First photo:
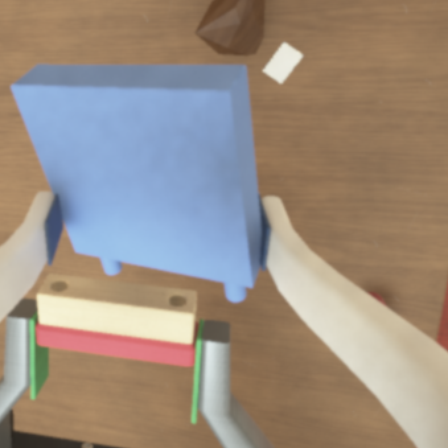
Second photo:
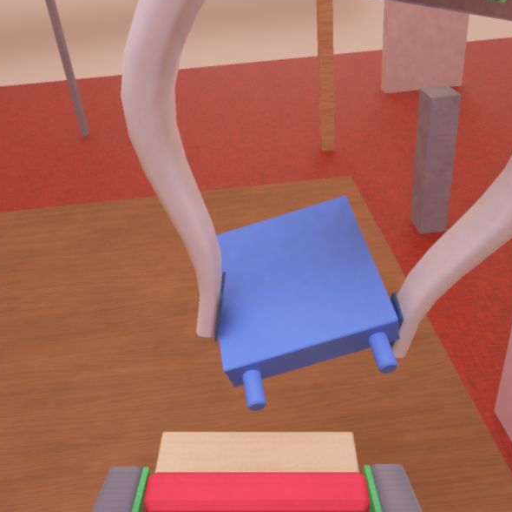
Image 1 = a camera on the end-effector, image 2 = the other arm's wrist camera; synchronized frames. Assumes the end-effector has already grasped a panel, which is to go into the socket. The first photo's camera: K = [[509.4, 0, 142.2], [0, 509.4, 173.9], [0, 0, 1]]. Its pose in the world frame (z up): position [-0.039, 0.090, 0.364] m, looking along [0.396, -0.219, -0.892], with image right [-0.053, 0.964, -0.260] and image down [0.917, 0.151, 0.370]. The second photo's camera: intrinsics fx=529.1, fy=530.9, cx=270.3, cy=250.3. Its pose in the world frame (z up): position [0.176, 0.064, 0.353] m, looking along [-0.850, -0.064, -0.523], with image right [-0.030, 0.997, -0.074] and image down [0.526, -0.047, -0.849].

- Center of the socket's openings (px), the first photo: (117,292)
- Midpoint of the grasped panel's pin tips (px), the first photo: (171,281)
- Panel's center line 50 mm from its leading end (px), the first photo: (139,155)
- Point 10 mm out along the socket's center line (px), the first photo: (116,269)
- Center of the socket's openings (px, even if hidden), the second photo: (258,444)
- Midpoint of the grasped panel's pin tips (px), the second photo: (322,388)
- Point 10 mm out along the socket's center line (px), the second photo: (258,417)
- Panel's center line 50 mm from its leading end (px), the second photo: (290,269)
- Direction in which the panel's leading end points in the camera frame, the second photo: [0.18, 0.72, -0.67]
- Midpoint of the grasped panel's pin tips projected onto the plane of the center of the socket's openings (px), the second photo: (326,426)
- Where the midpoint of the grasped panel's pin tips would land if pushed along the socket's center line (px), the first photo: (170,315)

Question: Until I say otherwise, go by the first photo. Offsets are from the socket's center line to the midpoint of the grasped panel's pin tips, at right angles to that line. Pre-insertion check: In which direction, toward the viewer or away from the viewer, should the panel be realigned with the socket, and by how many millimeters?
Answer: Away from the viewer, 12.1 mm

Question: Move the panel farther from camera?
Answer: Yes

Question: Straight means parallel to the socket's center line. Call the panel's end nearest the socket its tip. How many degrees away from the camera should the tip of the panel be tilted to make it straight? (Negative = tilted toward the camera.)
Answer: -11°

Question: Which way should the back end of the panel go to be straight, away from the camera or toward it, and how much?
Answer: Away from the camera, 11 degrees.

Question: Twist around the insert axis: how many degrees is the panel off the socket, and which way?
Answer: 16°, clockwise

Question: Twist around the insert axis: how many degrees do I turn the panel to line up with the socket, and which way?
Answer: 16°, counterclockwise

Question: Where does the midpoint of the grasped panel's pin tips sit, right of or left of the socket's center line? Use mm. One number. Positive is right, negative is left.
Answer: 18.4

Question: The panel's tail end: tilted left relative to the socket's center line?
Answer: Yes

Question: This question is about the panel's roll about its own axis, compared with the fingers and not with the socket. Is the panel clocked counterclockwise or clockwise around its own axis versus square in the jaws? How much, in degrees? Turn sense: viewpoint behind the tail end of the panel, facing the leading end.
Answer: Clockwise, 23°

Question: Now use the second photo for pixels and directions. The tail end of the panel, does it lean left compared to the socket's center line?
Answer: Yes

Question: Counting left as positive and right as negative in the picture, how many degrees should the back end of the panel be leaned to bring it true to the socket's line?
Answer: -9°
